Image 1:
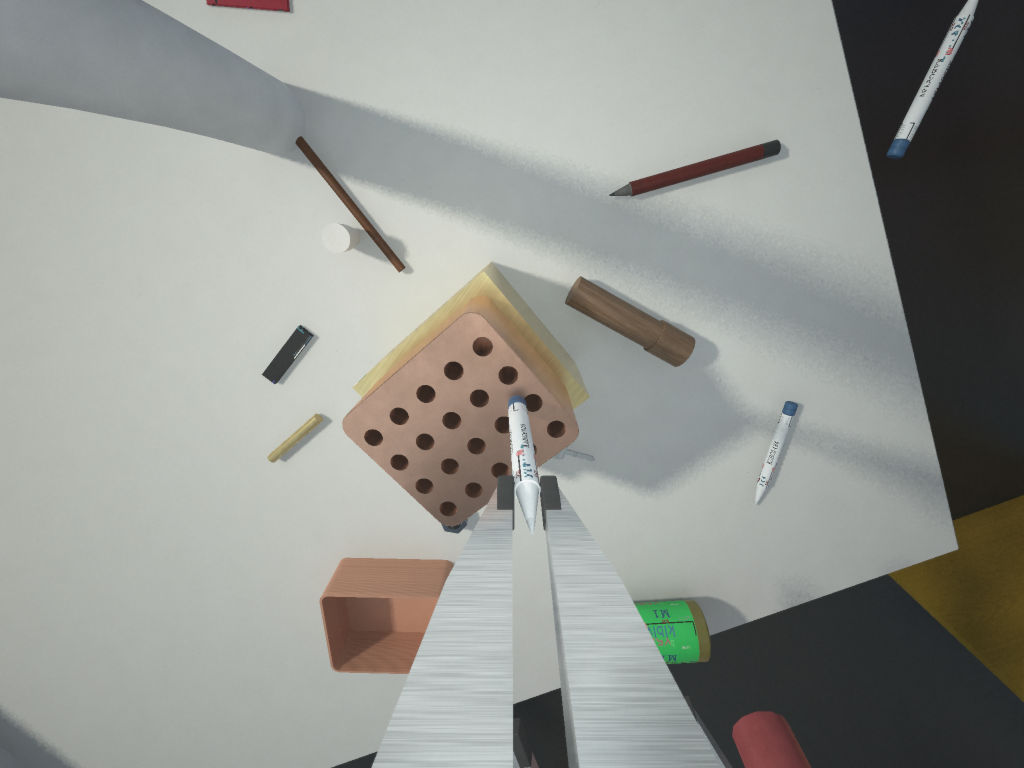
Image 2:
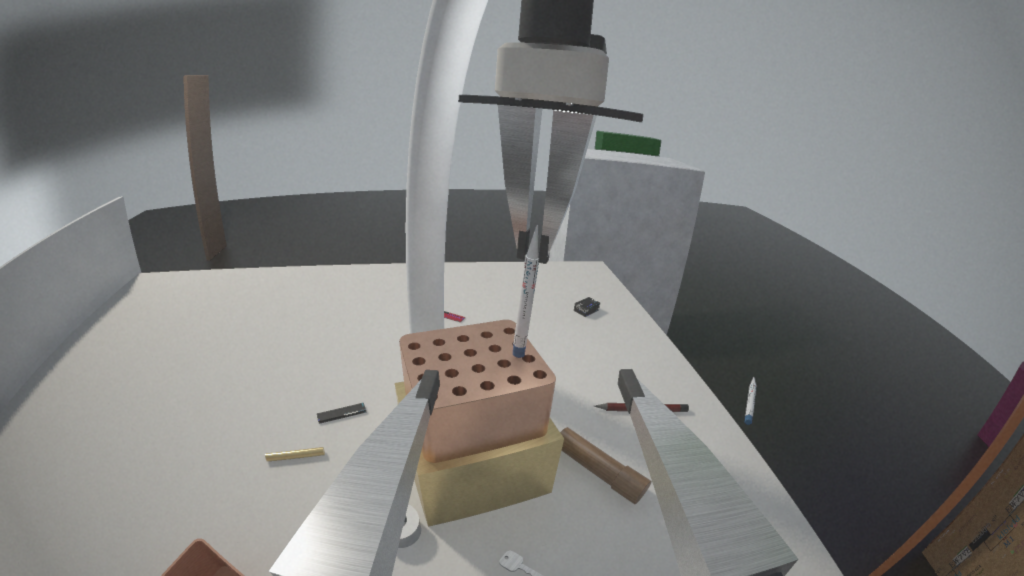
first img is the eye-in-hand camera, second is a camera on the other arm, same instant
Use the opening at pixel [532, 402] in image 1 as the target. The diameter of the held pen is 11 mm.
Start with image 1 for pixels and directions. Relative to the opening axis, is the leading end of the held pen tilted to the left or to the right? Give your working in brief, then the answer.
Leading end at (516, 403)
50 mm back along its center line: (521, 441)
If it were straight, that would be at (516, 441)
The difference has a component of 5.1 px to the right
At about 2.02 px/mm, that's 5.1 / 2.02 = 2.5 mm
Its tail end leans asin(2.5 / 50) = 3° that way, so its leading end points to the left
=> left
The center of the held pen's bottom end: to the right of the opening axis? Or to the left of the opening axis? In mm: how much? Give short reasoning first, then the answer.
Leading end at (516, 403), opening at (532, 402)
Gap along the axis ≈ 1.3 mm
Pushed straight in, it lands at (516, 402)
Its miss has a component of 15.8 px to the left
Scale that way ≈ 1.65 px/mm
Offset = 15.8 / 1.65 = 9.6 mm
=> 9.6 mm left
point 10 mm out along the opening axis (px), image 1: (533, 409)
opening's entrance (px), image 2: (528, 358)
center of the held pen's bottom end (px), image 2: (518, 354)
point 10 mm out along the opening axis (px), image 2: (529, 349)
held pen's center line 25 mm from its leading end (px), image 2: (521, 331)
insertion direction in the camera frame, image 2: [-0.07, 0.89, 0.45]
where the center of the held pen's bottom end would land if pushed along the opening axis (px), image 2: (518, 355)
